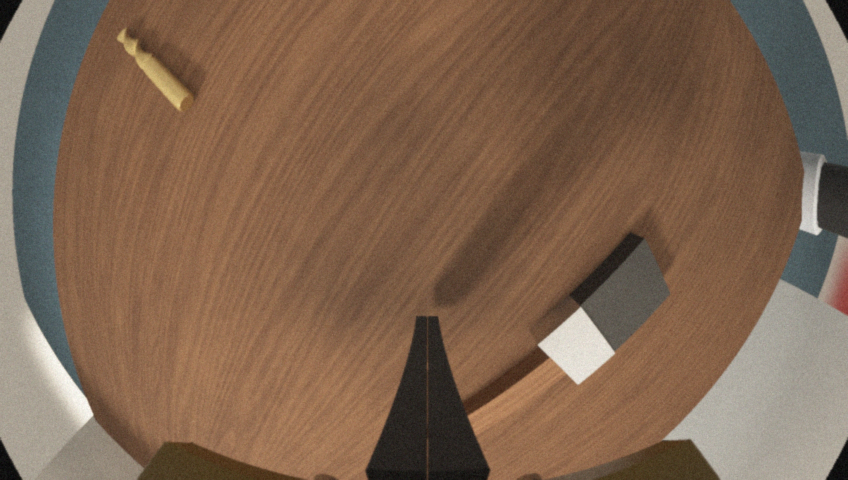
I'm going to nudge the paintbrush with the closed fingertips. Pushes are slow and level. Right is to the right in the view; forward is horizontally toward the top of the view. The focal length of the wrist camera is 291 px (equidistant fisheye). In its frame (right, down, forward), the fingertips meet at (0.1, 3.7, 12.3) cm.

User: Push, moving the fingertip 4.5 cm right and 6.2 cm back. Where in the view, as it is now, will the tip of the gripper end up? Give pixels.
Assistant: (507, 413)

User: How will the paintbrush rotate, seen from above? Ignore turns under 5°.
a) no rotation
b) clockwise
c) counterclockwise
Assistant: c
